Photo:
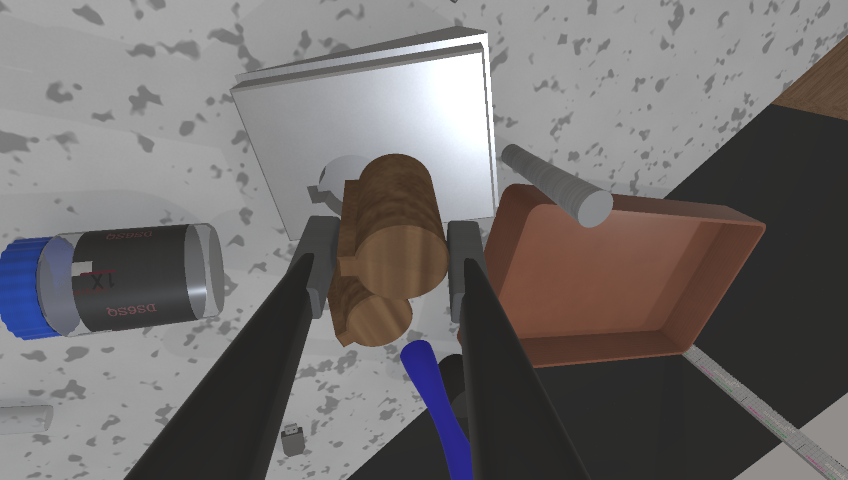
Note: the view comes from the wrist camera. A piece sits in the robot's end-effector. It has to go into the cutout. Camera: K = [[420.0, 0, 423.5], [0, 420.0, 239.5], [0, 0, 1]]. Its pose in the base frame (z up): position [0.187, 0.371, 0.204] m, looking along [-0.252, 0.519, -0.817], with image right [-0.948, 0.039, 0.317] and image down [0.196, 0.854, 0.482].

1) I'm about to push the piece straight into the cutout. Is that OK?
Not yet. Swing the piece's tail end 7.8° left, pivoting on its leading end. Twist it 11.2° counterclockwise, as seen from its tail end. Move the piece 16.5 mm left and 8.8 mm away from the camera. Then push it straight in.
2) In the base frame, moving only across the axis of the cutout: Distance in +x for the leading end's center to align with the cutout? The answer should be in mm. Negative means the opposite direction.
17.3
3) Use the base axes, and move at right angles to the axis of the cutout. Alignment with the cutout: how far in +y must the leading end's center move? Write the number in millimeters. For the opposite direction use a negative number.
2.6
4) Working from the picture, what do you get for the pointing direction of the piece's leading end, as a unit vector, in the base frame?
[-0.23, -0.09, -0.97]
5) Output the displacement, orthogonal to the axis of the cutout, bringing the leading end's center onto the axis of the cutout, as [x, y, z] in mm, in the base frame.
[17.3, 2.6, -6.6]
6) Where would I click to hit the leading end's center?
(395, 186)
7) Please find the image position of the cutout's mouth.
(355, 189)
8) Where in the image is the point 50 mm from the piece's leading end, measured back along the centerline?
(401, 258)
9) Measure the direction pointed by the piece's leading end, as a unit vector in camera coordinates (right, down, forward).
[-0.10, -0.59, 0.80]
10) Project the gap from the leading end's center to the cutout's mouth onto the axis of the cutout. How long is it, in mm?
3.6 mm
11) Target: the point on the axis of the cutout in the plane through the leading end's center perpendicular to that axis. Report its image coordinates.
(354, 193)
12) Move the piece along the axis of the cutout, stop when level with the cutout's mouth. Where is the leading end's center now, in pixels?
(396, 183)
